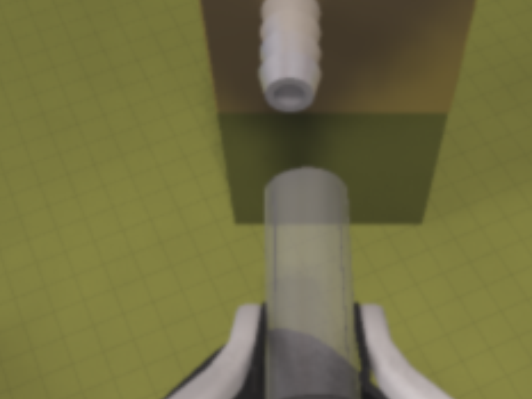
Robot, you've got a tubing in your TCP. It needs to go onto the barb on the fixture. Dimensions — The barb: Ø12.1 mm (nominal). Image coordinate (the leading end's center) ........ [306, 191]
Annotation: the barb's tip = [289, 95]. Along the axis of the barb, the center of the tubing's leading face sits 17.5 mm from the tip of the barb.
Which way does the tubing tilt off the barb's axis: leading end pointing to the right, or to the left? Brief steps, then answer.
Leading end at [306, 191]
30 mm back along its center line: [311, 334]
If it were straight, that would be at [305, 334]
The difference has a component of 5.4 px to the right
At about 5.73 px/mm, that's 5.4 / 5.73 = 0.9 mm
Its back end leans asin(0.9 / 30) = 2° that way, so its leading end points to the left
So: left

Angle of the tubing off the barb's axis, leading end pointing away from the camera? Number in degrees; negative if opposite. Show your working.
If it were straight, the tubing would be seen about 55° from end-on
It's seen about 55° from end-on
Its back end leans 55 - 55 = 0°
So: 0

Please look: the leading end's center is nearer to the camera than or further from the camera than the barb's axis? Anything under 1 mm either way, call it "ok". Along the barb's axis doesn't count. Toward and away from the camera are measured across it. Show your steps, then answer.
Leading end at [306, 191], barb at [289, 95]
Gap along the axis ≈ 17.5 mm
Pushed straight on, it lands at [306, 119]
Its miss has a component of 24.5 px further from the camera
Scale that way ≈ 3.45 px/mm
Offset = 24.5 / 3.45 = 7.1 mm
So: further

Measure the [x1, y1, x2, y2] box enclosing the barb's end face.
[265, 77, 313, 111]

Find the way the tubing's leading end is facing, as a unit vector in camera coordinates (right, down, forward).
[-0.03, -0.90, 0.44]

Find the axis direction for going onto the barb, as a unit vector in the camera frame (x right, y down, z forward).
[0.00, -0.90, 0.44]

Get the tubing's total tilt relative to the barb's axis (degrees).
2°

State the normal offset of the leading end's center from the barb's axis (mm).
7.8 mm
